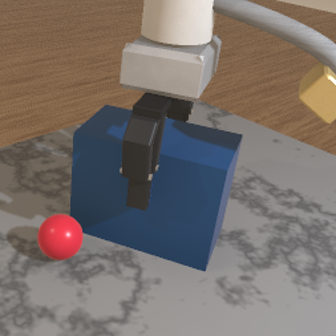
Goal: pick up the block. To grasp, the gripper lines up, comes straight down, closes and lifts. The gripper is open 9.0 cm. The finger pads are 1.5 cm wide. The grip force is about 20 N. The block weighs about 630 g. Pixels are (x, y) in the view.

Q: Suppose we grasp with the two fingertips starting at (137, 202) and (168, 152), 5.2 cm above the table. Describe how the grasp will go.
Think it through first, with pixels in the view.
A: Way in: clear.
The fingers overlap it by 3.9 cm from their tips.
Width at the pads: 6.4 cm
Once gripped, the pads press on it head-on.
Weight: about 630 g
Center of mass: (152, 183), 0.1 cm horizontally from the middle of where it's gripped
The pads can hold that.
Answer: It's held firmly, and lifts cleanly.
